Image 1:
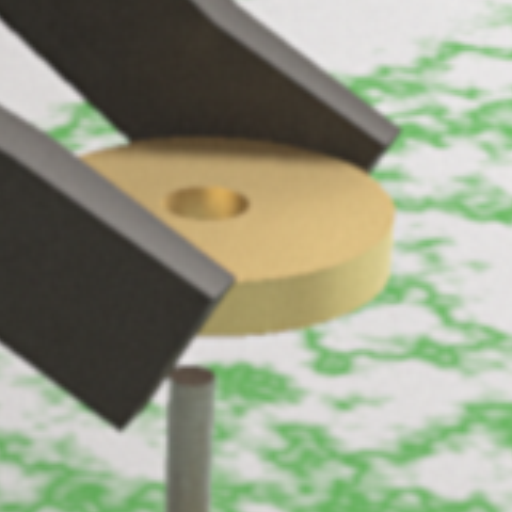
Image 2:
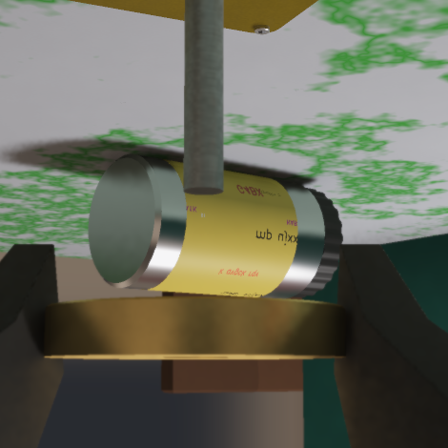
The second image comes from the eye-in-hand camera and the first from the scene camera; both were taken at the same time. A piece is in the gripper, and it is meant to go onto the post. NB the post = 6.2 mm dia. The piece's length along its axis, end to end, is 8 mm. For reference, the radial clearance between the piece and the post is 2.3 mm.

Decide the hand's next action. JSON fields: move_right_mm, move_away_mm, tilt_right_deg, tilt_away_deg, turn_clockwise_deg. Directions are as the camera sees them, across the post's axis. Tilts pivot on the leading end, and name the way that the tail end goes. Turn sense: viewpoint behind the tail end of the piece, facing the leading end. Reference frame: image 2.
{"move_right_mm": 1.1, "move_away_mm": -1.6, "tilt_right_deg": 0, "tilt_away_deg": 0, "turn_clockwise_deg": 0}
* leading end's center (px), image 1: [203, 257]
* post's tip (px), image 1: [191, 375]
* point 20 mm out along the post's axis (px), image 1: [196, 238]
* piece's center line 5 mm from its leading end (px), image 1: [204, 221]
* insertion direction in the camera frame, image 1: [0.07, 0.90, 0.43]
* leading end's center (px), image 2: [196, 308]
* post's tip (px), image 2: [203, 191]
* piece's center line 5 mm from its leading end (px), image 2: [195, 340]
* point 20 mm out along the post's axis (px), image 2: [203, 319]
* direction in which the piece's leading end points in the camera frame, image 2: [0.00, -0.99, 0.13]
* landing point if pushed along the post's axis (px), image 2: [196, 193]
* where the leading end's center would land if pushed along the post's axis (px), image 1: [199, 381]
